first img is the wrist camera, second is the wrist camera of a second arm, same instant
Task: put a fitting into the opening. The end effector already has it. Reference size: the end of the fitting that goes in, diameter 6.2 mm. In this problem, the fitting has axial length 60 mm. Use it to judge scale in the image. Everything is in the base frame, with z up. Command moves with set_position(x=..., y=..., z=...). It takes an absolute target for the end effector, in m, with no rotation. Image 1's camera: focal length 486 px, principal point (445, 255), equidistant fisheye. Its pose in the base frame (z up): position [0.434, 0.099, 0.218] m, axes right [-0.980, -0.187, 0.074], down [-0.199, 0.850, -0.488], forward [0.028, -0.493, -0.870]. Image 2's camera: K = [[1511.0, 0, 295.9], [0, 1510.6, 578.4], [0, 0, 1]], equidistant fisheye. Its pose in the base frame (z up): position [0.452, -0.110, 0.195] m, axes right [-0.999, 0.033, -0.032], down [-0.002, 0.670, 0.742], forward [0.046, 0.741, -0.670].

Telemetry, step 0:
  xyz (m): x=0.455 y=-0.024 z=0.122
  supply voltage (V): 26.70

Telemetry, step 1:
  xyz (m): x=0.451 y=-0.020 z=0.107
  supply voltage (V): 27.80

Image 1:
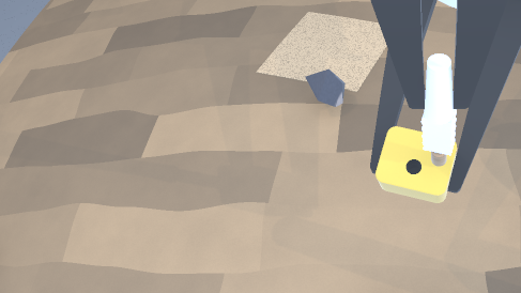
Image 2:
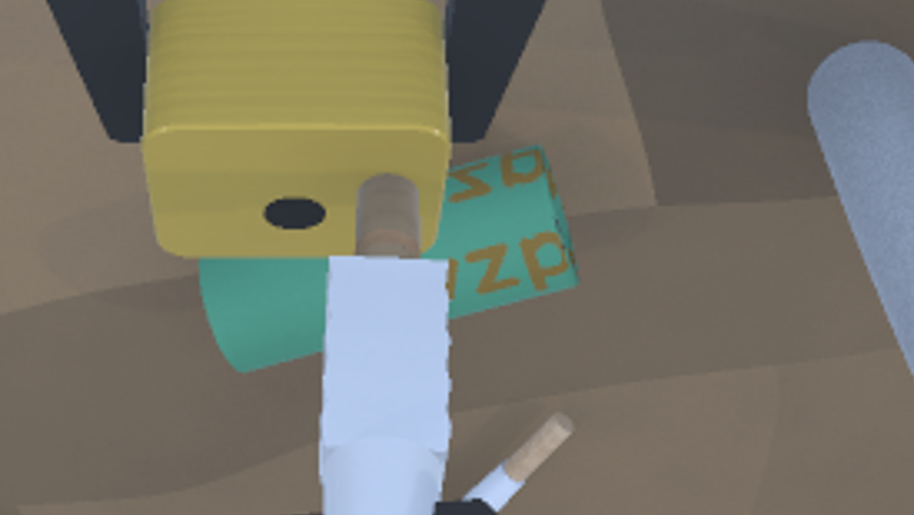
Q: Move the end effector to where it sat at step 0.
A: set_position(x=0.455, y=-0.024, z=0.122)
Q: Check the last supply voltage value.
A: 27.80 V
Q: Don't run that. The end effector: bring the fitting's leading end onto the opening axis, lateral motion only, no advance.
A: set_position(x=0.460, y=-0.016, z=0.105)
